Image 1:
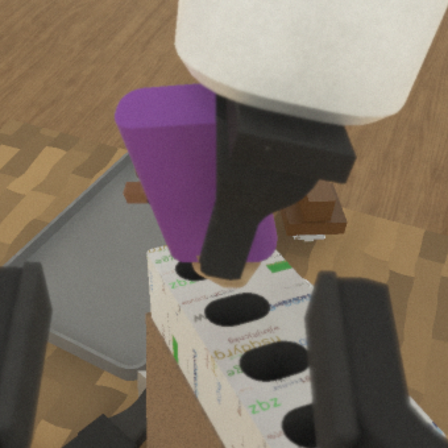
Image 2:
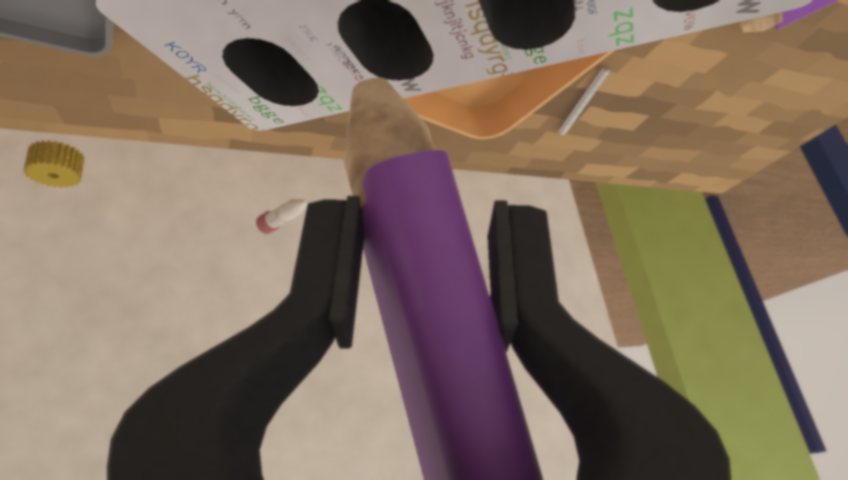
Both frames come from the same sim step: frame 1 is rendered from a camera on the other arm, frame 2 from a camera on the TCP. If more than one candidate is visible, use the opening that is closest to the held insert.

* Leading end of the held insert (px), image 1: [233, 279]

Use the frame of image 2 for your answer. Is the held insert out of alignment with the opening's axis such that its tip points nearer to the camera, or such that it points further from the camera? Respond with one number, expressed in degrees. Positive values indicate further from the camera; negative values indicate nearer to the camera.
-10

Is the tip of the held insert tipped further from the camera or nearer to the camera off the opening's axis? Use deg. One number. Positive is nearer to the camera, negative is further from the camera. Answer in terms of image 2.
10
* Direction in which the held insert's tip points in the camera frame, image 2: [-0.27, -0.95, 0.14]
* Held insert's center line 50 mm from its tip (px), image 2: [448, 376]

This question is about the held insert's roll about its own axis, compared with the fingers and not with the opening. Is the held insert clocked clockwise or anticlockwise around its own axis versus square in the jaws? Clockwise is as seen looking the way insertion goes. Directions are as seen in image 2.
Clockwise
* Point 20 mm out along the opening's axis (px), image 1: [239, 254]
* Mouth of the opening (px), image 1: [237, 309]

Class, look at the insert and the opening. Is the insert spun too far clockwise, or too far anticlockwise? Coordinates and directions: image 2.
clockwise

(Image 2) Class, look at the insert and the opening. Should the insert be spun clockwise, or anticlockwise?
anticlockwise
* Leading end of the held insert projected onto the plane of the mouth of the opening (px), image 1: [232, 303]
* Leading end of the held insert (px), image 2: [369, 91]

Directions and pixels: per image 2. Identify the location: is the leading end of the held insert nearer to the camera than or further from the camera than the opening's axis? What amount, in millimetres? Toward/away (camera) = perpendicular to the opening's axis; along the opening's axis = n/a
Further, 2 mm

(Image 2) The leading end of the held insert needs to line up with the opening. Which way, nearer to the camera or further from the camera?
Nearer
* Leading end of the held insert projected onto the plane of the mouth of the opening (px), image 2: [372, 48]
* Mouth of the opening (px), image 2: [387, 43]

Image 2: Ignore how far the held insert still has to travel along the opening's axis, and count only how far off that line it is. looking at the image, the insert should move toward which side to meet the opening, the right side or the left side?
the right side

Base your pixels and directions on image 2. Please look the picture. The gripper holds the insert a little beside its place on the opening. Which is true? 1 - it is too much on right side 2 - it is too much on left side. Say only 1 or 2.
2
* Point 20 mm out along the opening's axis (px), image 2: [380, 141]

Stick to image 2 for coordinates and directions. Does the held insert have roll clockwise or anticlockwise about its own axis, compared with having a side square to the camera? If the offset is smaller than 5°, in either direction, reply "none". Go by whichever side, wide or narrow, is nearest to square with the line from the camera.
Clockwise
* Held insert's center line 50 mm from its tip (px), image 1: [196, 159]

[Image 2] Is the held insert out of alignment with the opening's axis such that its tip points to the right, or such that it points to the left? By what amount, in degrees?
Left, 19°

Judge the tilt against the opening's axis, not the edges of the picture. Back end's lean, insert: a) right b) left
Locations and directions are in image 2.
a

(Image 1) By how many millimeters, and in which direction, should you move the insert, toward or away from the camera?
3 mm toward the camera

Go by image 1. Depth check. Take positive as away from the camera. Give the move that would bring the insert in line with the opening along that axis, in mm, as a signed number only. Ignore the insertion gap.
-3
